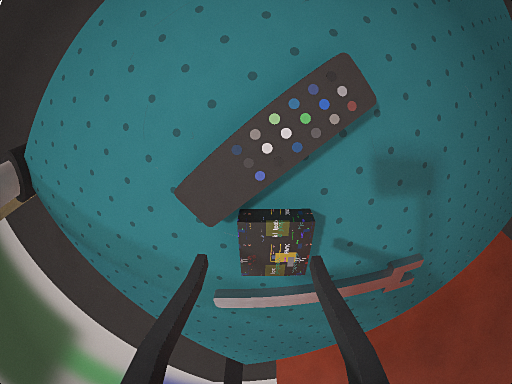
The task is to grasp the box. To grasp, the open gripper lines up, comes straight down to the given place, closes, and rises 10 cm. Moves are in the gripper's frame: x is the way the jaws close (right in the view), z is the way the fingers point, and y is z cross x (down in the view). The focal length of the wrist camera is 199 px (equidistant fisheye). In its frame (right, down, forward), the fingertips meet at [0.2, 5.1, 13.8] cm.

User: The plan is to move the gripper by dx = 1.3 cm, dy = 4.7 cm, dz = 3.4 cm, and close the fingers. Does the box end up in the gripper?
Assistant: No.

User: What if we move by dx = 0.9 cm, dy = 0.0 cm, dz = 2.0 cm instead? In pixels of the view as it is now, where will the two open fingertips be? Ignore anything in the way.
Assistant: [223, 243] and [316, 243]

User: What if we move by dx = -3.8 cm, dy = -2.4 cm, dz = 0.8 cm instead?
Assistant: [159, 224] and [260, 229]

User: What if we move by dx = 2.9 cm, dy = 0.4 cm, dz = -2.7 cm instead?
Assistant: [244, 295] and [355, 289]

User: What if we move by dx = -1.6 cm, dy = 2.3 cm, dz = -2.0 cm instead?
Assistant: [186, 296] and [287, 301]
